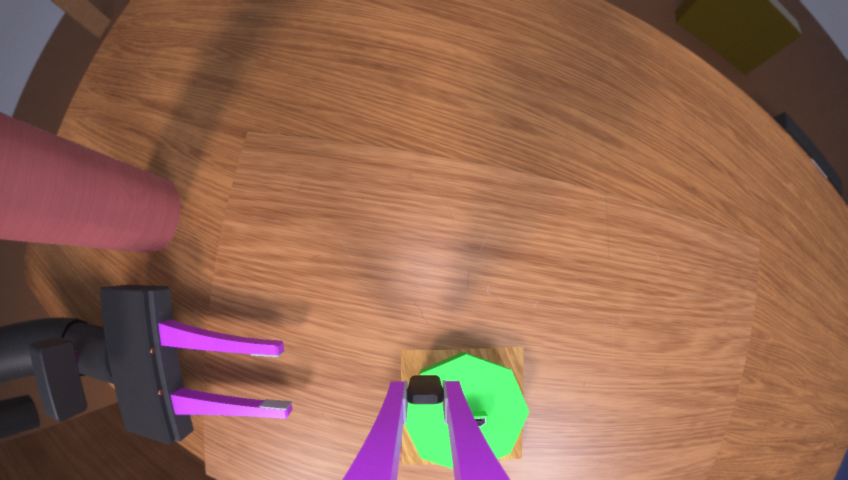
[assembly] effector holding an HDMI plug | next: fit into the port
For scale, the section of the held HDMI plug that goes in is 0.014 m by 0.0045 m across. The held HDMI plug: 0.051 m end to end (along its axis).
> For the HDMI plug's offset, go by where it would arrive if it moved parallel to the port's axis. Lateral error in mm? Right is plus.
-30.2 mm
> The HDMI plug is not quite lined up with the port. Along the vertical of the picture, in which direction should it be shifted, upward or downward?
Downward
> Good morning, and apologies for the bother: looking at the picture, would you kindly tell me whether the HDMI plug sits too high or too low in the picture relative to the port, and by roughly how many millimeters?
Too high, by 30.9 mm
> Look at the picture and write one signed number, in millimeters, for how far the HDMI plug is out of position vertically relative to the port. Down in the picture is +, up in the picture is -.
-30.9 mm
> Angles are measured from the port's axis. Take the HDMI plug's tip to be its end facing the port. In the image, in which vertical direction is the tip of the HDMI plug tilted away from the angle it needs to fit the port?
Up
